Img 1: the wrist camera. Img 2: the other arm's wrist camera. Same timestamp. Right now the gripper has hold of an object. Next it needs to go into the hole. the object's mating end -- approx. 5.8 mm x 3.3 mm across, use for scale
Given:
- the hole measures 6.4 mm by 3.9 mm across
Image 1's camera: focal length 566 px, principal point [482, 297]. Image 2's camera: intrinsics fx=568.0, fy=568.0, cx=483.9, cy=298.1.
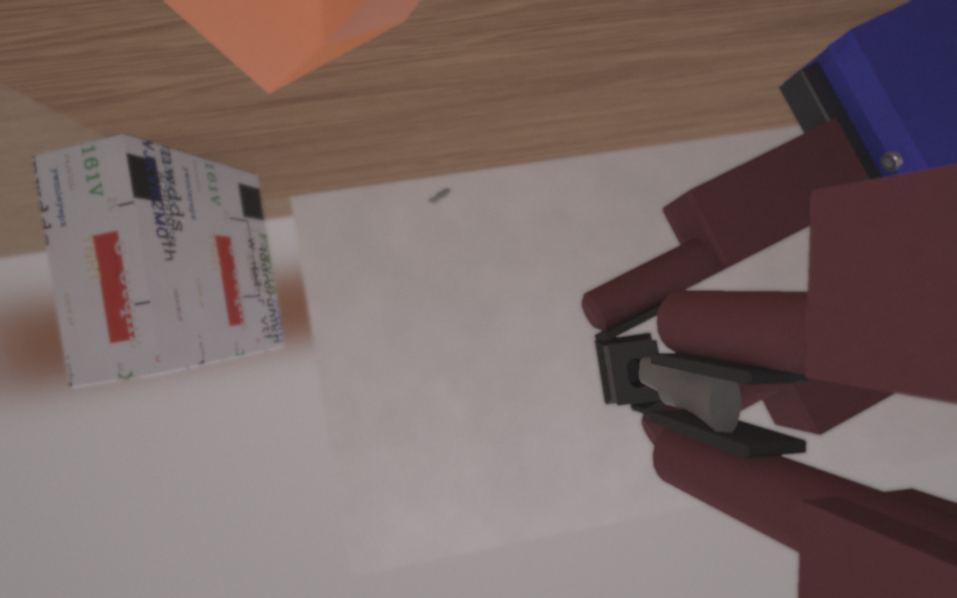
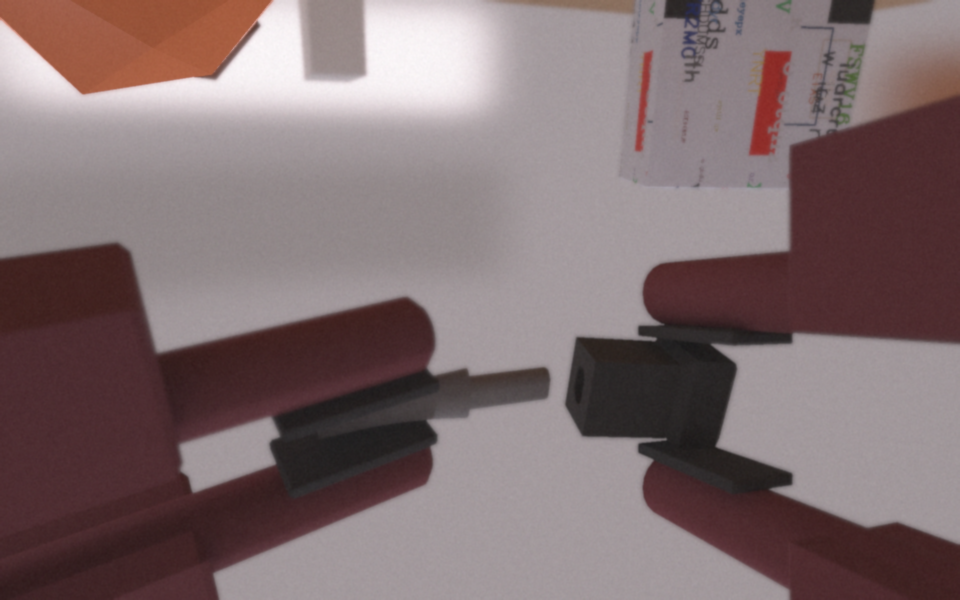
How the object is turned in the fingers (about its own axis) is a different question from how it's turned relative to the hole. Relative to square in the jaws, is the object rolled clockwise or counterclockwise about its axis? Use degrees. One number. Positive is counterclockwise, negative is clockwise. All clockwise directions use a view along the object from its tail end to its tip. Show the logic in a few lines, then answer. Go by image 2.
Across its tip, its midline runs from [544, 397] to [548, 368]
Square in the fingers, that would run from [544, 397] to [548, 368]
So it's rolled about 0°
Answer: 0
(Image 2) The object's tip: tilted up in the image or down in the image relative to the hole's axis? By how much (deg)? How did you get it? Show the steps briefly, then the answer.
Tip at [546, 382]
20 mm back along its center line: [423, 398]
If it were straight, that would be at [421, 378]
The difference has a component of 20.5 px down in the image
At about 6.6 px/mm, that's 20.5 / 6.6 = 3.1 mm
Its tail end leans asin(3.1 / 20) = 9° that way, so its tip points up in the image
Answer: 9° up
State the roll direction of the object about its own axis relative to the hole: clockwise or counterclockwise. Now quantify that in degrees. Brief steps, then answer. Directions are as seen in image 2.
Across its tip, its midline runs from [544, 397] to [548, 368]
Matched to the hole, that would run from [545, 398] to [546, 366]
So it's rolled about 10° clockwise
Answer: 10° clockwise
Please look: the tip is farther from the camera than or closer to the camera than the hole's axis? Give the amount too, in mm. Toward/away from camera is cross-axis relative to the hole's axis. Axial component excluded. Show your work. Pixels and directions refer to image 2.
Tip at [546, 382], hole at [578, 385]
Gap along the axis ≈ 6.0 mm
Pushed straight in, it lands at [581, 384]
Its miss has a component of 2.9 px closer to the camera
Scale that way ≈ 2.03 px/mm
Offset = 2.9 / 2.03 = 1.4 mm
Answer: 1.4 mm closer
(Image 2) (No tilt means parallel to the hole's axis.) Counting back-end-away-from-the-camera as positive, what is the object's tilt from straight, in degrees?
-5 degrees
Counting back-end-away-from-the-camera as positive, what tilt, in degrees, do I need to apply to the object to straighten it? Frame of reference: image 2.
5 degrees
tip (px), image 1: [646, 370]
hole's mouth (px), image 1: [637, 372]
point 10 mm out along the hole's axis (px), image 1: [644, 376]
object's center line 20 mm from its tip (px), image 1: [683, 386]
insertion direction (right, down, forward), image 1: [0.13, 0.07, 0.99]
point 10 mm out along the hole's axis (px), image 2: [519, 382]
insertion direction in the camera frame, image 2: [0.99, 0.06, 0.16]
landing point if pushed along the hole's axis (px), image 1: [642, 368]
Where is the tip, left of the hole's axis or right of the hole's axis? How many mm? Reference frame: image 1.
1.1 mm right
